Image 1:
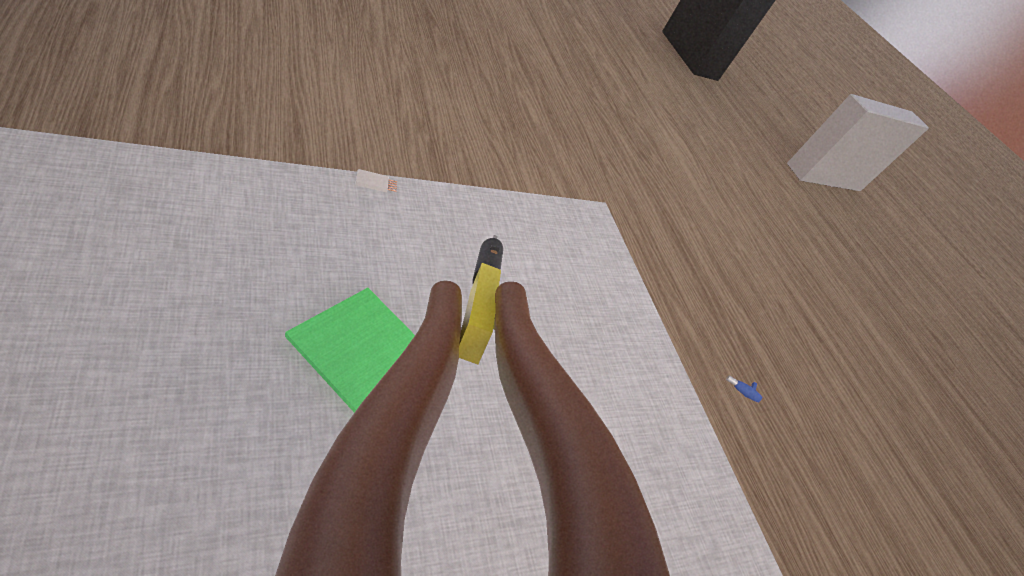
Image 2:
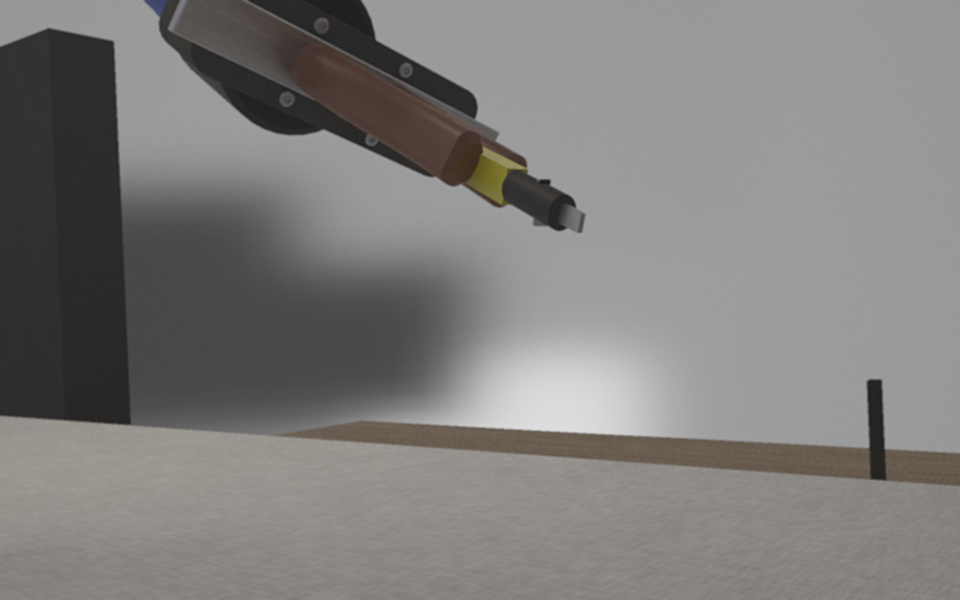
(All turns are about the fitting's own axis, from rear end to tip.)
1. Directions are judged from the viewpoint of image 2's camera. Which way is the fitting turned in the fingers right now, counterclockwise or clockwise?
counterclockwise
